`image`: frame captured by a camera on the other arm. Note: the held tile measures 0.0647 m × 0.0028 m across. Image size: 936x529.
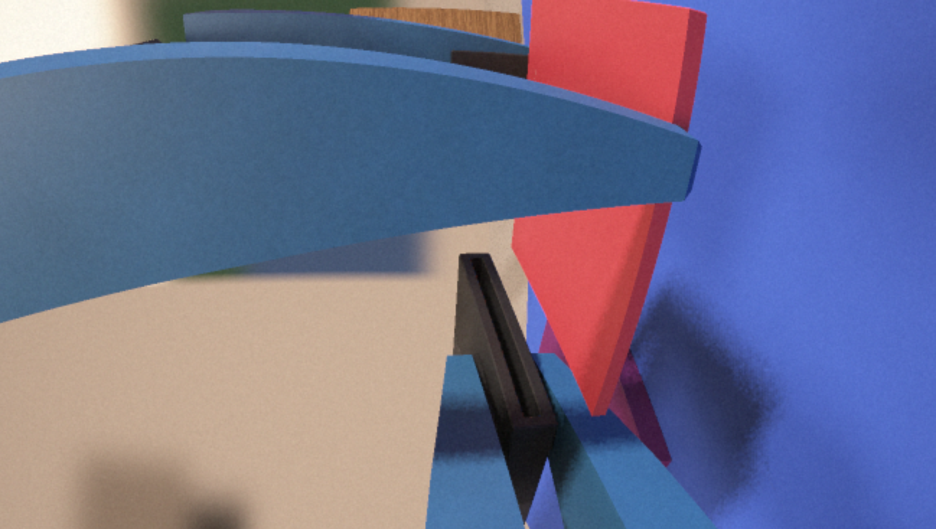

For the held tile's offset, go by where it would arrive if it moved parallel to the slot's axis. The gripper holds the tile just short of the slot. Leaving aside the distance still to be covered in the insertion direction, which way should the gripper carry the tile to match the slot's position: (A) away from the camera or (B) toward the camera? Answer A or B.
A

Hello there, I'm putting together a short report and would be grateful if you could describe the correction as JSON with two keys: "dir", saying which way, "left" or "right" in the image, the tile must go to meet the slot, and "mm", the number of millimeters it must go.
{"dir": "left", "mm": 11.9}

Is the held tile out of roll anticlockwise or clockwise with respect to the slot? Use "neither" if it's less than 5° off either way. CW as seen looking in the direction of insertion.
neither

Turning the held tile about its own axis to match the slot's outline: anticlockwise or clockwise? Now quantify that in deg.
0°

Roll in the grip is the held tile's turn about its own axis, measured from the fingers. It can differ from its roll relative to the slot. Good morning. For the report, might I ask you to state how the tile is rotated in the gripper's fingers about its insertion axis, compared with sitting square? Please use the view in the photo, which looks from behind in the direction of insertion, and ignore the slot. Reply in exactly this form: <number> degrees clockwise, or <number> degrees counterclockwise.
9 degrees counterclockwise

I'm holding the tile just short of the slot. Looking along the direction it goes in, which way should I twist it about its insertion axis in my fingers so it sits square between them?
Clockwise
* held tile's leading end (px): x=550, y=313
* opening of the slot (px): x=499, y=320
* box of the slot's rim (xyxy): [470, 257, 541, 416]
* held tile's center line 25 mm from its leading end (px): x=568, y=215
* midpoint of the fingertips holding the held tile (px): x=611, y=100
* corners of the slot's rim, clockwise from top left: x=470, y=257, x=481, y=257, x=541, y=414, x=524, y=416
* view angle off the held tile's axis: 56°
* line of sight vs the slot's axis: 54°
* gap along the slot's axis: 0.0088 m
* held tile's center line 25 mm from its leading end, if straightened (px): x=568, y=215
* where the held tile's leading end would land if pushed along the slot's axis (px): x=544, y=343
